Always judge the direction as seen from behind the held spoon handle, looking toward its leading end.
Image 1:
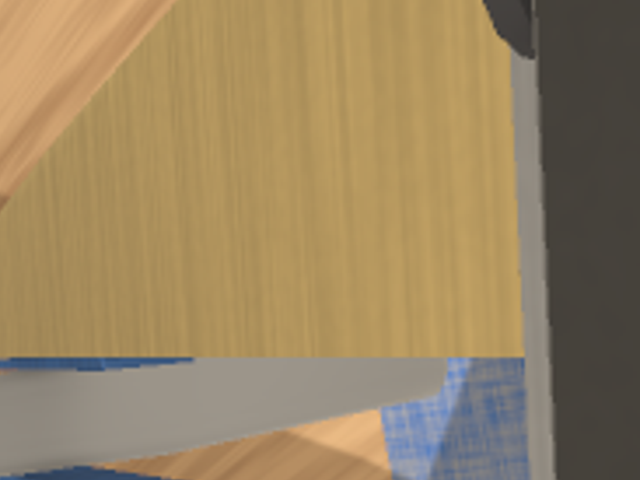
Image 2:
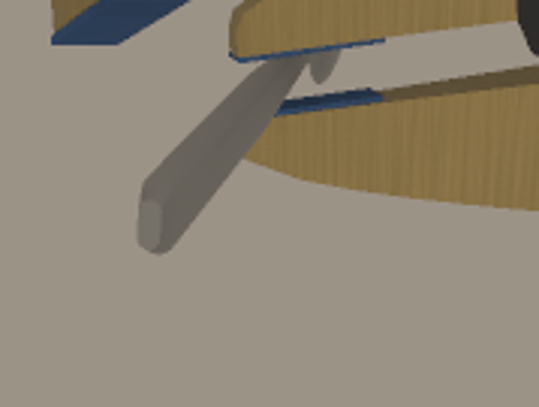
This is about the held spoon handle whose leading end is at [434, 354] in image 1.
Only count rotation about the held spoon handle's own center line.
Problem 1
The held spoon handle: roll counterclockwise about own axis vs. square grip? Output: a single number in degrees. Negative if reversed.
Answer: 8
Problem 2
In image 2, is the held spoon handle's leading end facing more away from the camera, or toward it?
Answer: toward
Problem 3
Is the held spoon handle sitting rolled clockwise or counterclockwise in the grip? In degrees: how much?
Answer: 8° counterclockwise
